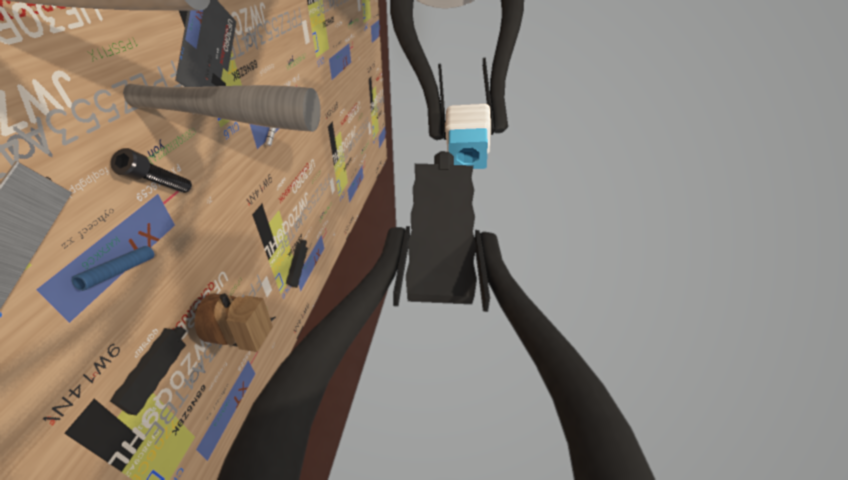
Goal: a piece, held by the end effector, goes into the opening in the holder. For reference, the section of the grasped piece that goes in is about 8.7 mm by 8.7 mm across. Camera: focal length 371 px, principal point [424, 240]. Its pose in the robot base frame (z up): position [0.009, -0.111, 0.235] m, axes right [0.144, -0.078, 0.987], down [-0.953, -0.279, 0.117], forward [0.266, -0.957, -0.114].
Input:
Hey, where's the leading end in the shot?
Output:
[443, 158]
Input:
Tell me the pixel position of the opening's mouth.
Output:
[468, 156]
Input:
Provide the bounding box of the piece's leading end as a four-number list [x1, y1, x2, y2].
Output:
[434, 151, 453, 164]
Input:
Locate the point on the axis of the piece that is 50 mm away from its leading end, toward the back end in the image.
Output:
[441, 256]
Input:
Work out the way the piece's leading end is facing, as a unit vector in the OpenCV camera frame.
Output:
[0.05, -0.85, 0.52]
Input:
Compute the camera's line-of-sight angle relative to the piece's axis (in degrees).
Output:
46 deg
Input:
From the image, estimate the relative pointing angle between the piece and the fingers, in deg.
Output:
28 deg
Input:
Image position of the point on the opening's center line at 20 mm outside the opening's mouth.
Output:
[468, 191]
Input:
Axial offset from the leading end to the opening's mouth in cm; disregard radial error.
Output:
0.30 cm
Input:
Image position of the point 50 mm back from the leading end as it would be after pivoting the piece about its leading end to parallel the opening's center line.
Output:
[439, 256]
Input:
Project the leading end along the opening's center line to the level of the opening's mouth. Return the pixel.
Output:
[444, 153]
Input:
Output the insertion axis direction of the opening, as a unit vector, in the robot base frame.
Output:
[0.96, -0.26, -0.10]
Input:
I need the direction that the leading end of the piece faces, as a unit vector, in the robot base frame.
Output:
[0.96, -0.27, -0.11]
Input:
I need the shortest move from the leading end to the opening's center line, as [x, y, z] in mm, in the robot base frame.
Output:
[0.6, -2.0, 10.8]
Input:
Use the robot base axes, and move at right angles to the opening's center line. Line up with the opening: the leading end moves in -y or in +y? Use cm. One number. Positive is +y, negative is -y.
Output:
-0.20
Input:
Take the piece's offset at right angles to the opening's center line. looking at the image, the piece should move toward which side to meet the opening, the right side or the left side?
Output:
the right side
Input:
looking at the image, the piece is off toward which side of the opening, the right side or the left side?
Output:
the left side
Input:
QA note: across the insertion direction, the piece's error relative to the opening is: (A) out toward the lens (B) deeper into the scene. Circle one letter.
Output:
A
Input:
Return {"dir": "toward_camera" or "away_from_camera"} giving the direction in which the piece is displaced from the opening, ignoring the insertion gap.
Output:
{"dir": "toward_camera"}
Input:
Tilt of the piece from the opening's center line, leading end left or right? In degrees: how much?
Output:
Left, 1 deg
